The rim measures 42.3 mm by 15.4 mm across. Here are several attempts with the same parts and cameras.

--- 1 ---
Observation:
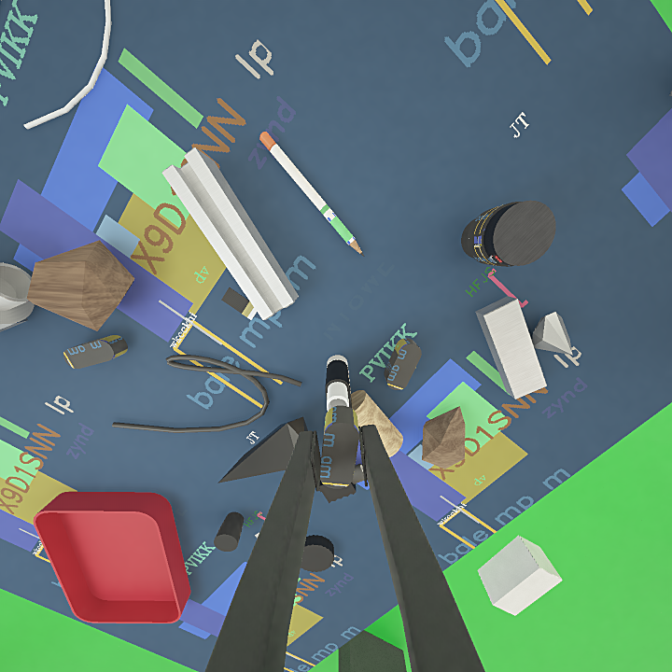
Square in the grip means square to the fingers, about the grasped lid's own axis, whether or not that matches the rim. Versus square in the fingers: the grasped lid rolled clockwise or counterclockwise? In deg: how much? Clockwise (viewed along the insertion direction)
clockwise, 13 degrees

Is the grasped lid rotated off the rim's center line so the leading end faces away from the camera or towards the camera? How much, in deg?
towards, 1 degree

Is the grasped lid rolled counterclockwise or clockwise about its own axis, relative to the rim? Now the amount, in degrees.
clockwise, 13 degrees

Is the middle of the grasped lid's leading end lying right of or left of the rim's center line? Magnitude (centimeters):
left, 0.1 cm
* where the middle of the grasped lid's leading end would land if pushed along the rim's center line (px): [338, 414]

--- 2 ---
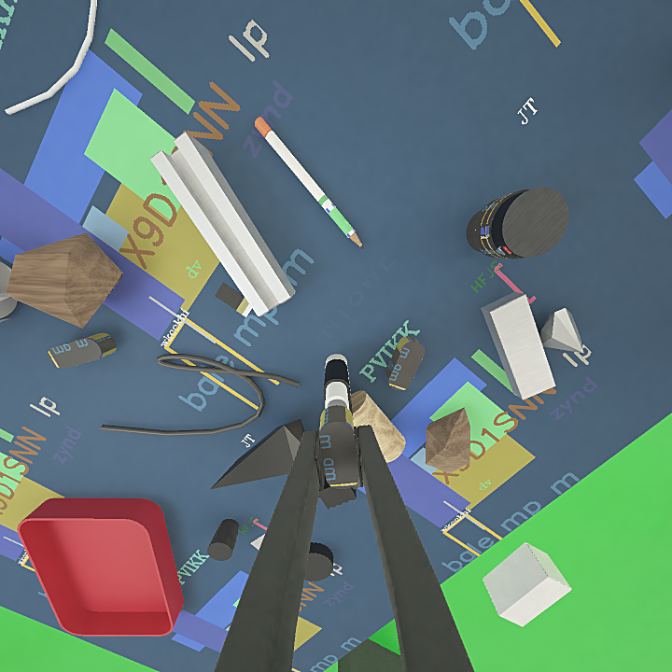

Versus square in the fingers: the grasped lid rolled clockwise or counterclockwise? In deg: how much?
0 degrees

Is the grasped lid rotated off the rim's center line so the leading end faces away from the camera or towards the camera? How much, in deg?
0 degrees

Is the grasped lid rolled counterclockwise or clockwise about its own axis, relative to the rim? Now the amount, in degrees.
0 degrees

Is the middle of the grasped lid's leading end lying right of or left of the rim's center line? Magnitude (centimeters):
0.0 cm
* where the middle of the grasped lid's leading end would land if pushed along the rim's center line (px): [339, 423]

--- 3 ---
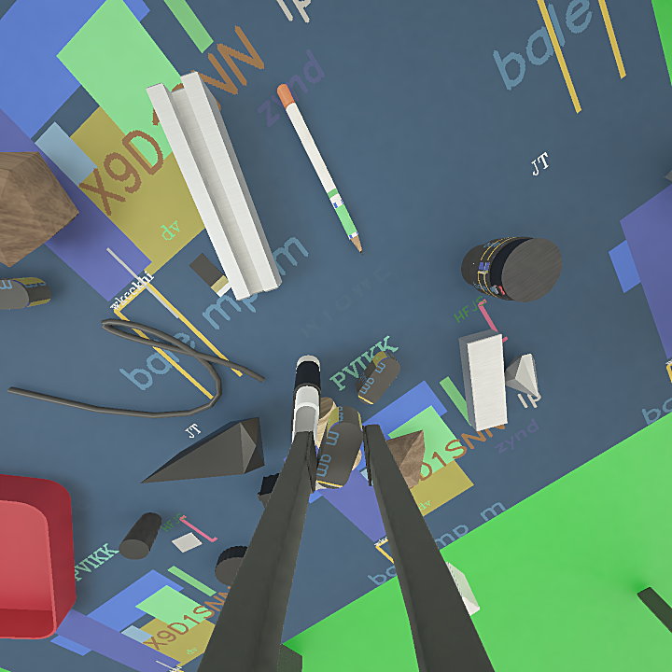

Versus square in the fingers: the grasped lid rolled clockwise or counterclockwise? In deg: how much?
clockwise, 22 degrees

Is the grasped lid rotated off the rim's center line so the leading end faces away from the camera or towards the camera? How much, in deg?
away, 1 degree

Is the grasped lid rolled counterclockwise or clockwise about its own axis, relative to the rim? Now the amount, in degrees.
clockwise, 9 degrees

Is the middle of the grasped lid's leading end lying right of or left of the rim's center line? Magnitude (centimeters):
right, 2.1 cm
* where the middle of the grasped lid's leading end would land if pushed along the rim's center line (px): [337, 432]

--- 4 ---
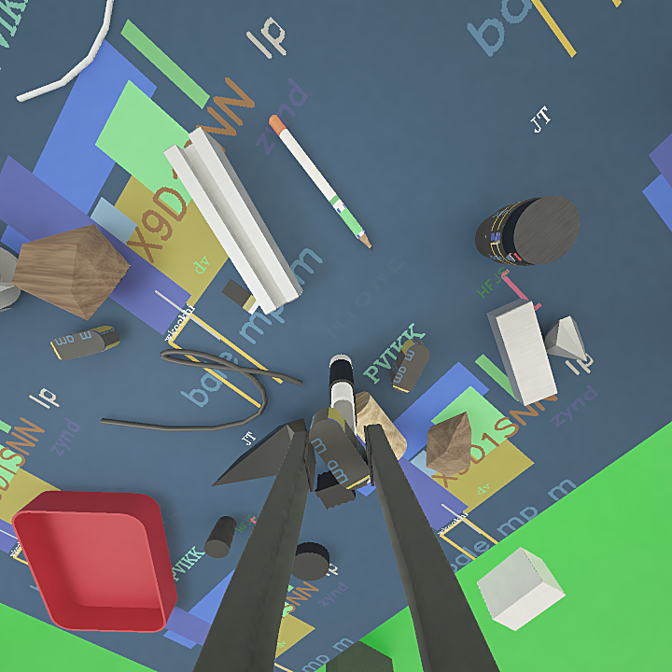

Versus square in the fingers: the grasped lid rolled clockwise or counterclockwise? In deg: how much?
counterclockwise, 26 degrees

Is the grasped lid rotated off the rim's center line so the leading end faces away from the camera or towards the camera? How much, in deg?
away, 9 degrees

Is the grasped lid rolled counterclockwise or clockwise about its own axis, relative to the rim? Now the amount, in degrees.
counterclockwise, 28 degrees

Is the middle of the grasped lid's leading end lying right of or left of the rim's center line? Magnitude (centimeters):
left, 0.3 cm
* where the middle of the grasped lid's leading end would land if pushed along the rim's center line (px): [339, 424]

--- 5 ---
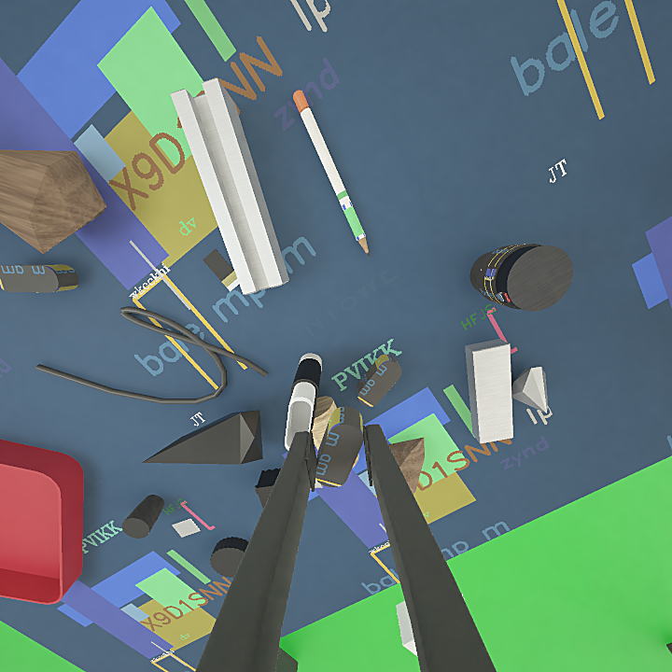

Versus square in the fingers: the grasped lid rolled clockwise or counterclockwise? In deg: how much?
clockwise, 24 degrees

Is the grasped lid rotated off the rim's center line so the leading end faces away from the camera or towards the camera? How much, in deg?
towards, 3 degrees

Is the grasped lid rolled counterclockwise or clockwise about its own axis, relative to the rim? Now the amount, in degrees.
clockwise, 9 degrees

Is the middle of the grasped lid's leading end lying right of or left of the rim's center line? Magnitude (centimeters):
right, 2.7 cm
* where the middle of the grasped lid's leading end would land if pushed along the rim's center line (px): [339, 430]

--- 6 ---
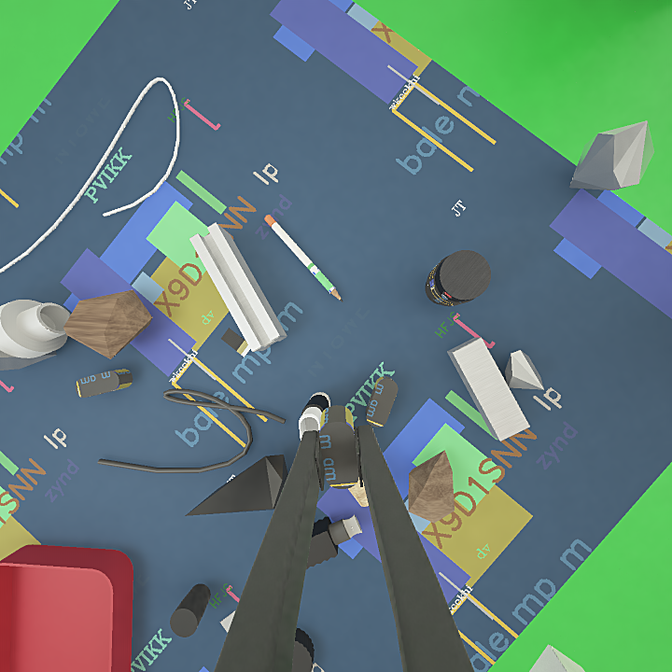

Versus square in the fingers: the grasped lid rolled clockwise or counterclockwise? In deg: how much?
0 degrees

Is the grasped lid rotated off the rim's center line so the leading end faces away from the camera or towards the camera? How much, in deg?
towards, 16 degrees

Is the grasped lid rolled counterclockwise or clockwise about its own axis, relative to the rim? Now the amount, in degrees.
0 degrees

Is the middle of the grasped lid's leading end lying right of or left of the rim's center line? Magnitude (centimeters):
right, 1.8 cm
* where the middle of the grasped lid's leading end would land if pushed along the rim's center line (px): [341, 423]

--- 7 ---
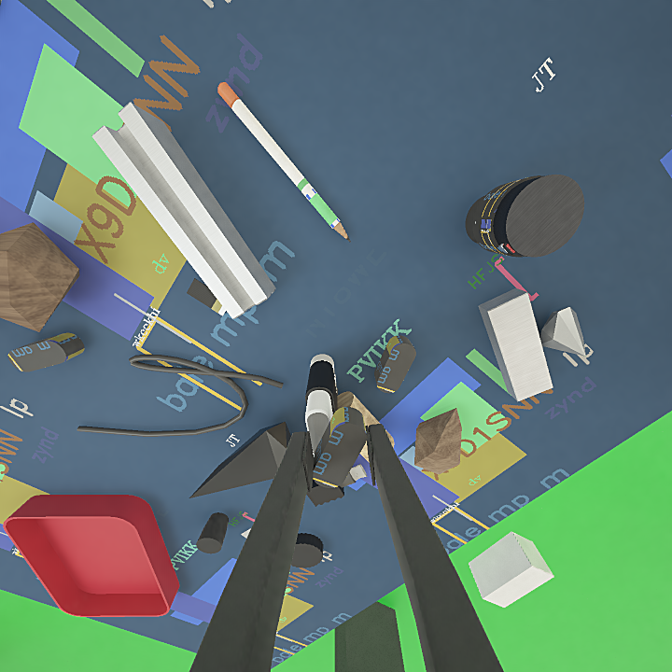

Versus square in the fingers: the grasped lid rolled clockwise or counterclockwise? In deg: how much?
clockwise, 31 degrees

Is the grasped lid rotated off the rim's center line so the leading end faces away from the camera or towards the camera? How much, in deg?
away, 5 degrees

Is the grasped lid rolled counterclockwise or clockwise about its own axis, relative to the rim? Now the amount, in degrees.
clockwise, 31 degrees

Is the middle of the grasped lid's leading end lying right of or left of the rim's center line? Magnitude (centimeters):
right, 1.1 cm
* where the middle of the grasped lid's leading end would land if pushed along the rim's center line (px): [338, 435]
